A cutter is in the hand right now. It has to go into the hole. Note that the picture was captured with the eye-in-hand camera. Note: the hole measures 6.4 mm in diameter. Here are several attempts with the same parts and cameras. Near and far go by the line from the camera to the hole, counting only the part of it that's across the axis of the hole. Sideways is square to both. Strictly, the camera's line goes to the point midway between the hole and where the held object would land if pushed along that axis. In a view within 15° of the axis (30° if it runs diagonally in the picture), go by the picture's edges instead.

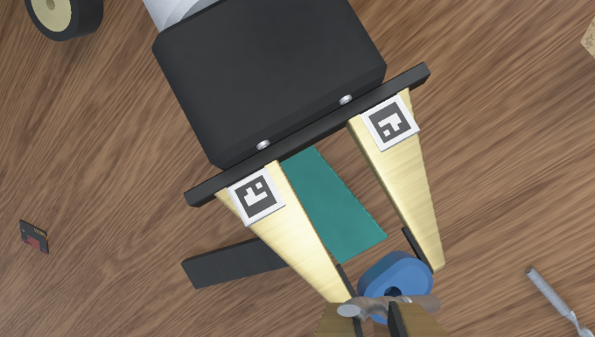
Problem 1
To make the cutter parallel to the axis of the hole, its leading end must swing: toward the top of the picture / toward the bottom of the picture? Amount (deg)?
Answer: 11° up
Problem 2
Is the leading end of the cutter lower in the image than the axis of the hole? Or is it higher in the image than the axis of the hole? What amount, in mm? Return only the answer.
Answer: 1 mm lower
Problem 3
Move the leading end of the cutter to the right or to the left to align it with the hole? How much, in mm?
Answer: 11 mm left
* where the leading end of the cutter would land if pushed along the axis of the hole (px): (425, 297)

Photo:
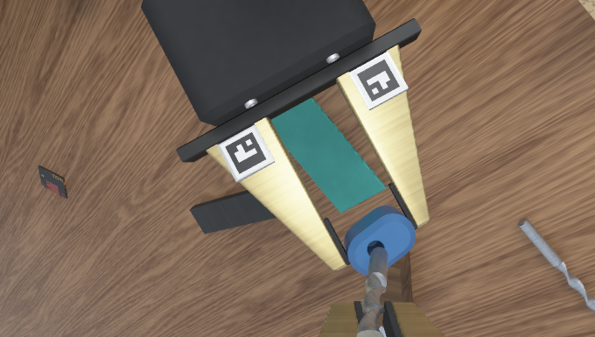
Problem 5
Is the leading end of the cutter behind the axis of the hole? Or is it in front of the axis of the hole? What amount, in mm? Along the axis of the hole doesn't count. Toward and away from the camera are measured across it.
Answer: 0 mm
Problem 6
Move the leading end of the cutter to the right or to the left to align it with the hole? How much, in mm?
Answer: 0 mm
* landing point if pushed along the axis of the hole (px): (376, 249)

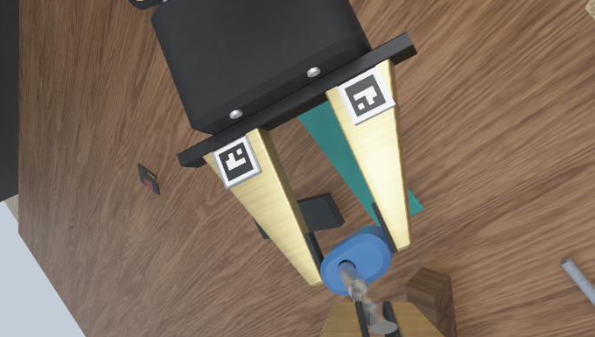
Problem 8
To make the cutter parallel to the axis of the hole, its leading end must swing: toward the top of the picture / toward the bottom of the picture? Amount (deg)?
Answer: 5° up
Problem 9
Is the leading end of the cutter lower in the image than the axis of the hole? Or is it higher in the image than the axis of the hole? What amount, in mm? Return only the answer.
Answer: 0 mm
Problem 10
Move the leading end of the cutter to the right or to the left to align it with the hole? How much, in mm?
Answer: 0 mm
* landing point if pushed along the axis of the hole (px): (346, 269)

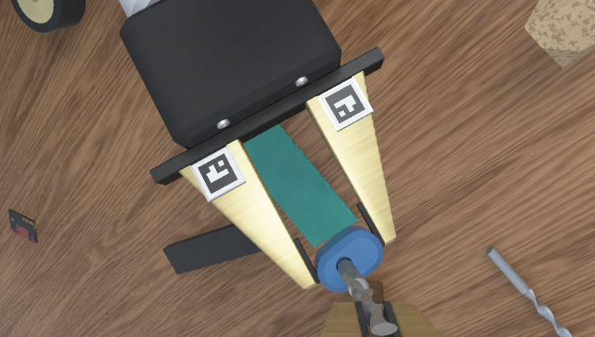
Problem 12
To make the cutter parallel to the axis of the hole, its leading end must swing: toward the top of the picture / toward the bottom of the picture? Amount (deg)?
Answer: 1° down
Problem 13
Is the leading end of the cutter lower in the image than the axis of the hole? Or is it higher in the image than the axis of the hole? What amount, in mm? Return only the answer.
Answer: 1 mm higher
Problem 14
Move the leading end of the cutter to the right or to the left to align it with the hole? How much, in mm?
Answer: 1 mm right
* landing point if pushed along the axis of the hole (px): (342, 262)

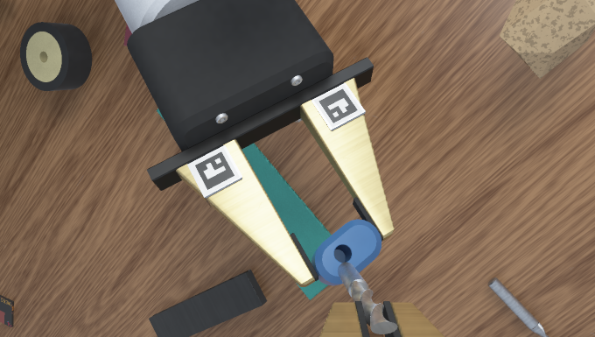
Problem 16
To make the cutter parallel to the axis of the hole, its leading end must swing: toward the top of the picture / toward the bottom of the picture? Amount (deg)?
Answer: 15° down
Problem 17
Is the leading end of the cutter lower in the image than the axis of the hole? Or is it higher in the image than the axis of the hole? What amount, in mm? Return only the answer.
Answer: 6 mm lower
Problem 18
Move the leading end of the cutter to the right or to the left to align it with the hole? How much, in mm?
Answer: 0 mm
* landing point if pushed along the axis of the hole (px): (344, 271)
